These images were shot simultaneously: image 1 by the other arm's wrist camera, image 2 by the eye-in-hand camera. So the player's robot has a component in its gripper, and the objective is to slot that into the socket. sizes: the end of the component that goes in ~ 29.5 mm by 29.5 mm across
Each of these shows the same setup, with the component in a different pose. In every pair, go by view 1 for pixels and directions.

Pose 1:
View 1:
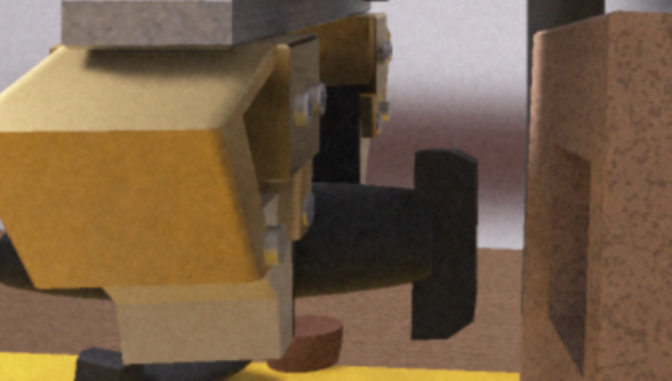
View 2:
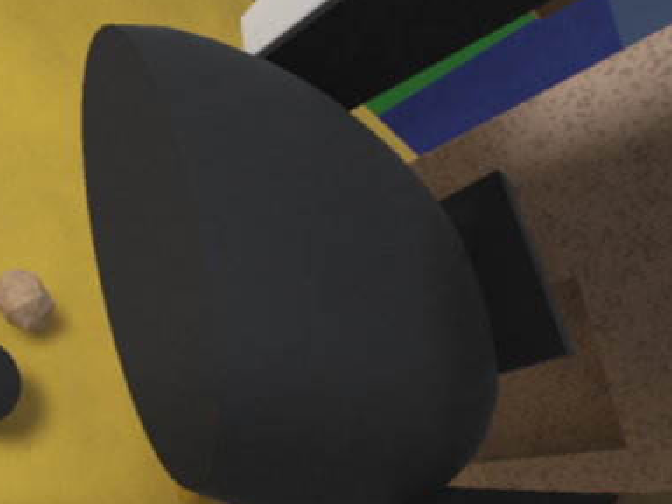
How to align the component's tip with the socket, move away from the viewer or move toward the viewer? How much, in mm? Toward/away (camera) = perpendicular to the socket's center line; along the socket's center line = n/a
Toward, 15.7 mm
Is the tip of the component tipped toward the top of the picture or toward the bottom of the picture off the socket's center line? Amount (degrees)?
Up, 1°
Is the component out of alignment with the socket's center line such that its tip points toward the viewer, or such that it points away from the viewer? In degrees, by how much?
Toward, 6°
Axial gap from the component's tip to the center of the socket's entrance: 13.6 mm

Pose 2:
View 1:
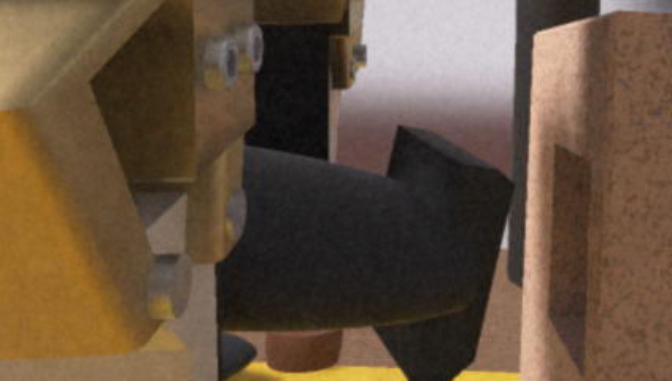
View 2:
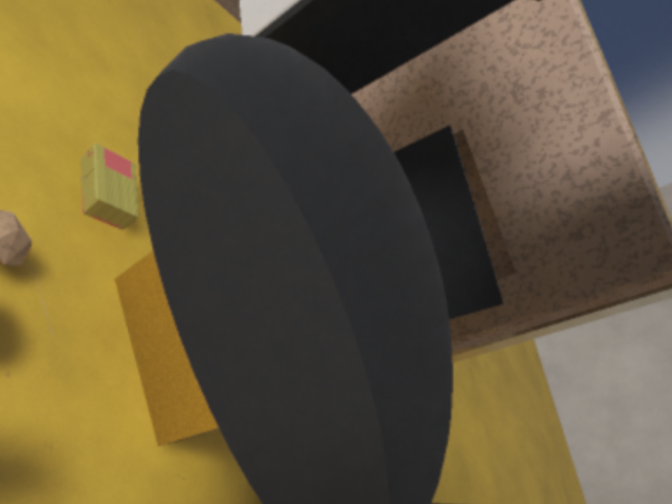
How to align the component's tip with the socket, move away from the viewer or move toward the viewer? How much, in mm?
Away, 4.8 mm
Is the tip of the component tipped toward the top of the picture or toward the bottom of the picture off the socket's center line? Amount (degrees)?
Down, 5°
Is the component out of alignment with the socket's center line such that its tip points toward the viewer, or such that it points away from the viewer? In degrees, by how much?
Away, 20°
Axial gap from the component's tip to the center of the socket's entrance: 17.4 mm

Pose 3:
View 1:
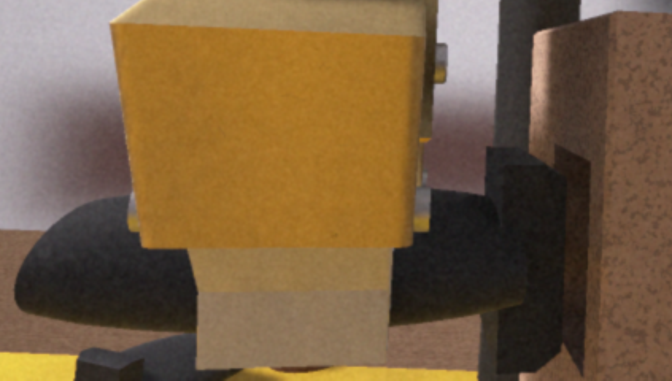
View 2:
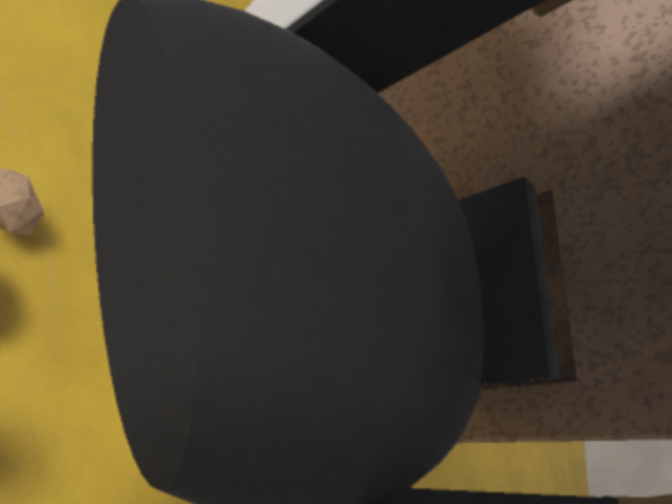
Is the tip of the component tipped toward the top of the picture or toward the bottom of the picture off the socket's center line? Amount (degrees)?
0°
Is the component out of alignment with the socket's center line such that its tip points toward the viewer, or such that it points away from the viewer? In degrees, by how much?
0°
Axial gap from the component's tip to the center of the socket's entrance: 2.8 mm

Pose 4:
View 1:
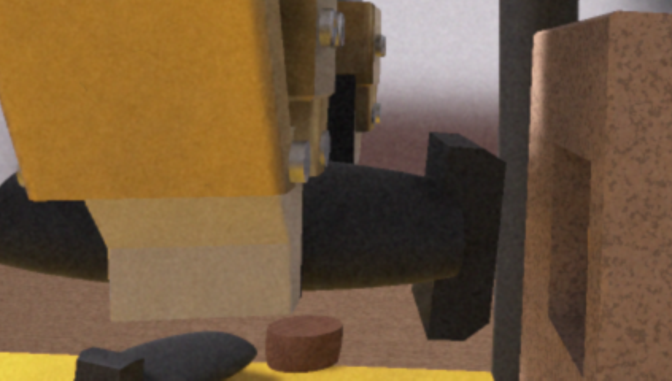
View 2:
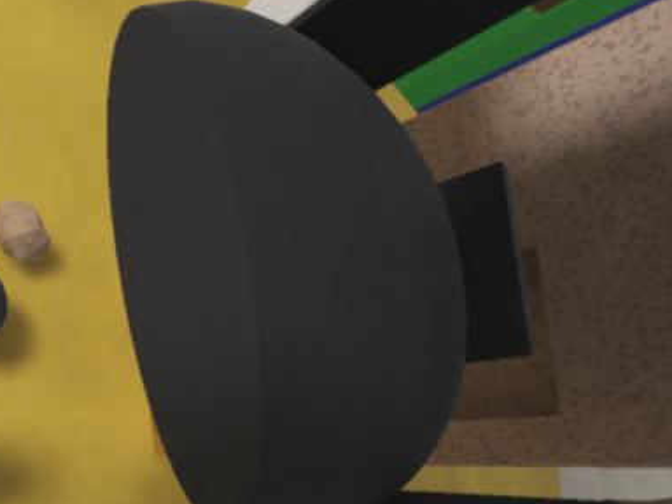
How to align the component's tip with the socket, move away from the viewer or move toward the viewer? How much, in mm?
Toward, 10.8 mm
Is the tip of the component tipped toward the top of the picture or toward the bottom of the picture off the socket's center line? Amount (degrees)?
Down, 3°
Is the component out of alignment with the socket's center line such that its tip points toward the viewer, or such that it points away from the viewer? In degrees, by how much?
Away, 5°
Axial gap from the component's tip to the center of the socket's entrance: 12.6 mm

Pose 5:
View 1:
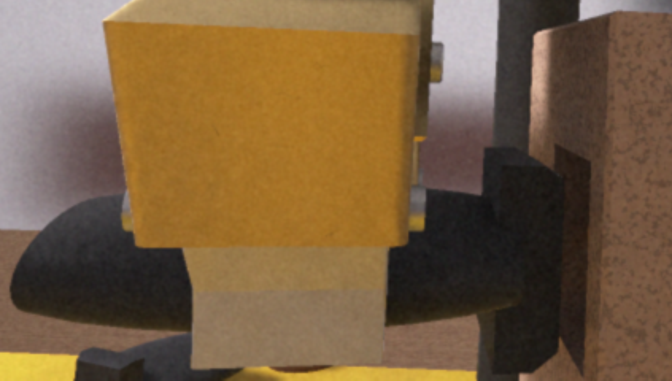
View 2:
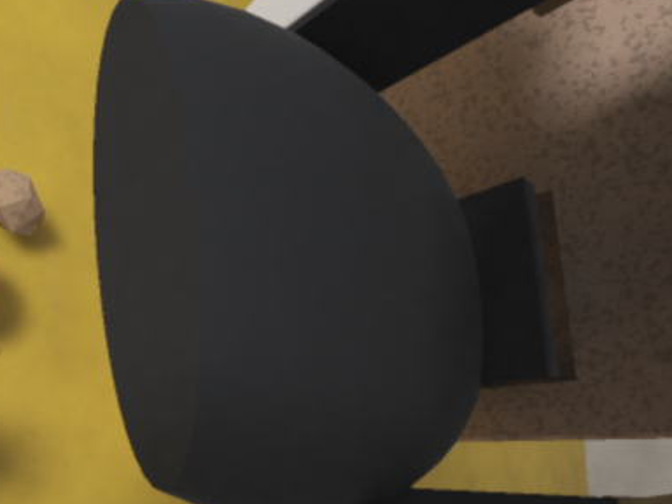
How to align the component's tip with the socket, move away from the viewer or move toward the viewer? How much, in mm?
0.0 mm
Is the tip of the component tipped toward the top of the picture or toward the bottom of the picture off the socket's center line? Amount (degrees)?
0°
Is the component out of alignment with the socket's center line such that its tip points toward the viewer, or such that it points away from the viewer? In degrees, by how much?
0°
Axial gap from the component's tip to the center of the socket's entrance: 3.2 mm
